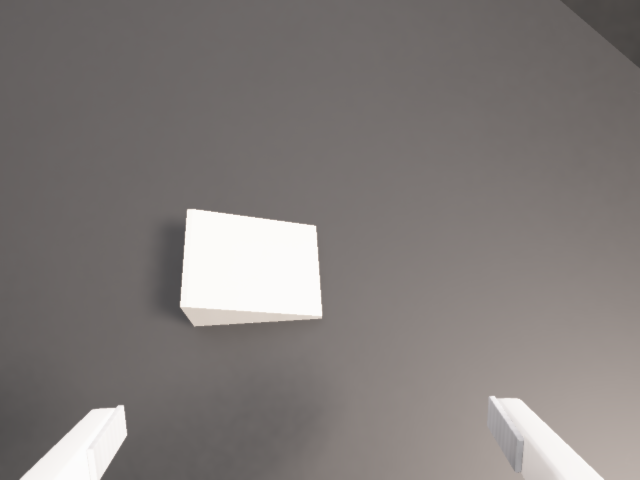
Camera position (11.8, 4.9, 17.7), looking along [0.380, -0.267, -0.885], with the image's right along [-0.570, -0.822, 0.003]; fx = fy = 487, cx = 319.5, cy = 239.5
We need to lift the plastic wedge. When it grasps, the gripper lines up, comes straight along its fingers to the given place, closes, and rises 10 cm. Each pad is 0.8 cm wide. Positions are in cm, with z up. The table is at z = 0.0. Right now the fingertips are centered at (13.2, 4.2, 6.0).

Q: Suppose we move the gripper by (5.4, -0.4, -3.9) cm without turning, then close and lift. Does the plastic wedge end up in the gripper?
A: No.
